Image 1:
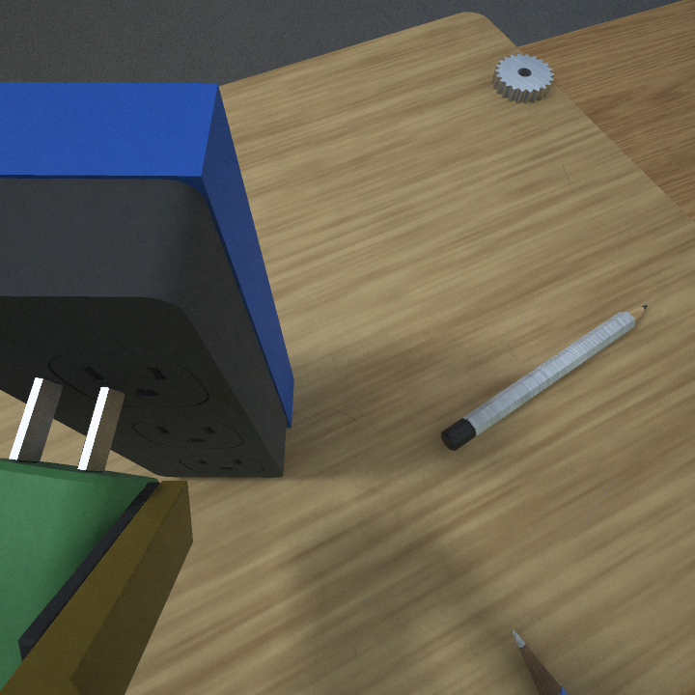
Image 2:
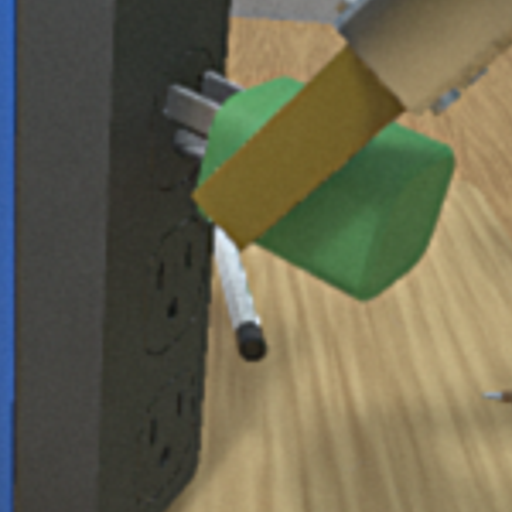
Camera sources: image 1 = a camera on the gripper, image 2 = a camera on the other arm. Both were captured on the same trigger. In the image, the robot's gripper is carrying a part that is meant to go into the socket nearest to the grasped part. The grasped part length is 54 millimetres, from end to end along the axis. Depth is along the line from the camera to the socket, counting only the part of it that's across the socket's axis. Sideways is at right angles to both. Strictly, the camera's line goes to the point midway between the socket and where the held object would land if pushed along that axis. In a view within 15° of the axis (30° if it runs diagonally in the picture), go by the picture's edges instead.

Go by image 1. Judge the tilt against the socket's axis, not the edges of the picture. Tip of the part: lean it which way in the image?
Left
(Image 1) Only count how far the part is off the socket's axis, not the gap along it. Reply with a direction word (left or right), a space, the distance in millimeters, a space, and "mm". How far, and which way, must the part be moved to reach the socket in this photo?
right 6.7 mm
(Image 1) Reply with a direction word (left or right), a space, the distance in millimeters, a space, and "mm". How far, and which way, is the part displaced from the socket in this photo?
left 6.7 mm
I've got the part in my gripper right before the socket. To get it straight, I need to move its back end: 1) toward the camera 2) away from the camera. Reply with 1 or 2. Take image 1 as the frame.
1
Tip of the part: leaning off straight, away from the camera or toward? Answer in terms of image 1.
Toward
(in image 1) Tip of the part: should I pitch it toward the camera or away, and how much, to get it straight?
Away, 12°
